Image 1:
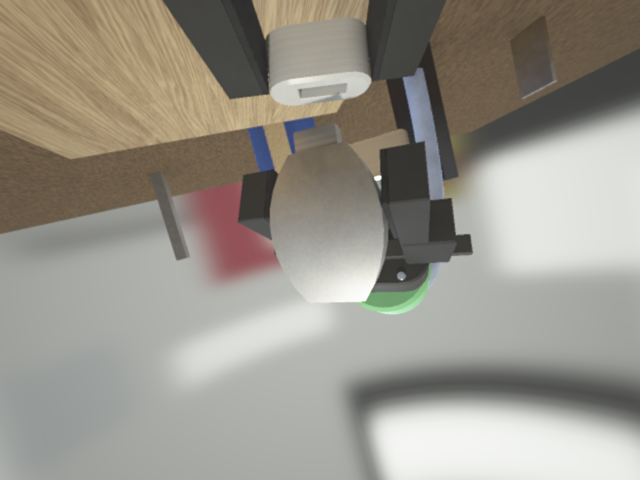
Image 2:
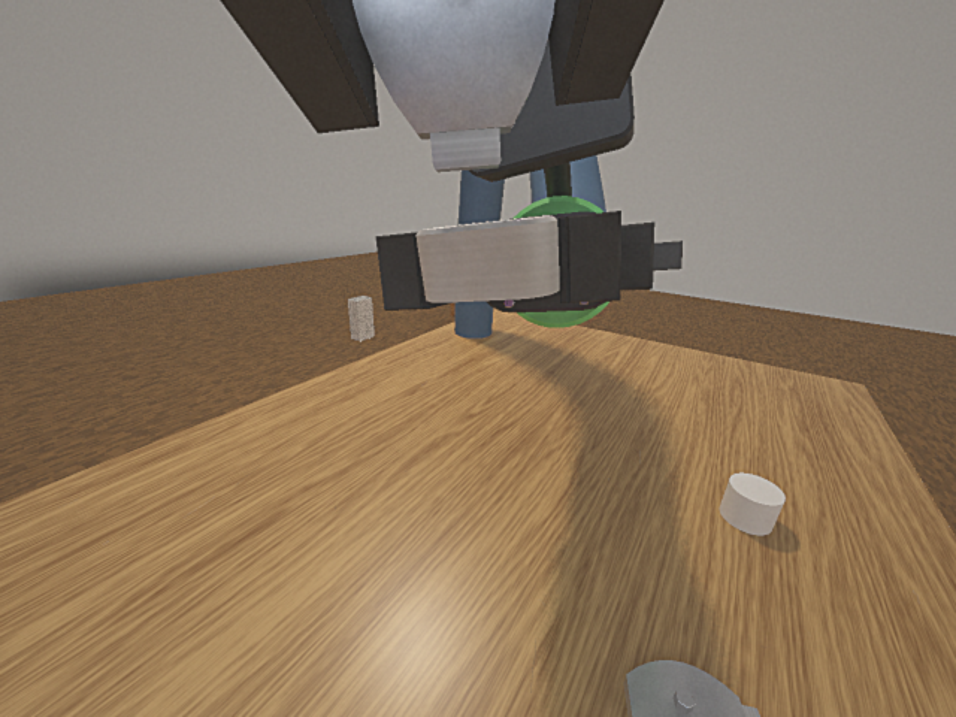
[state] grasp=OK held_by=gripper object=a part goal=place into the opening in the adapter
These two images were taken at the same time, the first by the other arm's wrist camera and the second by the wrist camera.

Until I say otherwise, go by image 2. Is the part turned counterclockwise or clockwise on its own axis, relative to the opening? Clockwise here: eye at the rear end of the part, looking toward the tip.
Counterclockwise
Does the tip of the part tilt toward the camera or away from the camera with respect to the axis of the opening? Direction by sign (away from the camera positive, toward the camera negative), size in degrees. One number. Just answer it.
-0.3
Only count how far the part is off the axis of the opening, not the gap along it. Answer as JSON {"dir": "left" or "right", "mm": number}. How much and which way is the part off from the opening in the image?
{"dir": "left", "mm": 3}
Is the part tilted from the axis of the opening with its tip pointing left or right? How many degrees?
2.1° left
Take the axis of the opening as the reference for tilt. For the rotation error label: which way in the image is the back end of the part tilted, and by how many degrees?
Right, 2.1°
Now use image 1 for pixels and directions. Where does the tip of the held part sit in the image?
(316, 129)
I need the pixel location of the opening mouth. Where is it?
(322, 91)
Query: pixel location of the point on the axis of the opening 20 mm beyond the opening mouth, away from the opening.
(329, 154)
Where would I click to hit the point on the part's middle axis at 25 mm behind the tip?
(326, 205)
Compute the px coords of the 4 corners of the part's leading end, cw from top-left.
(294, 132), (333, 121), (338, 127), (301, 137)
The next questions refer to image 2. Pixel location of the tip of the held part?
(467, 168)
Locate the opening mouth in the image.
(487, 222)
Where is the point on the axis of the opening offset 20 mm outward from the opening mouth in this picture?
(477, 121)
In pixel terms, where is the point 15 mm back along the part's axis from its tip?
(461, 88)
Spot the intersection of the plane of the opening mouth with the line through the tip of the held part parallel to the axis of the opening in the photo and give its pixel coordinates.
(473, 224)
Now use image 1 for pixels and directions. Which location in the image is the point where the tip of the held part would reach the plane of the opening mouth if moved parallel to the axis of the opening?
(312, 93)
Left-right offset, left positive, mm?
3 mm
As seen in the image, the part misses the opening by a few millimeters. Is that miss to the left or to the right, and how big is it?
To the left, 3 mm
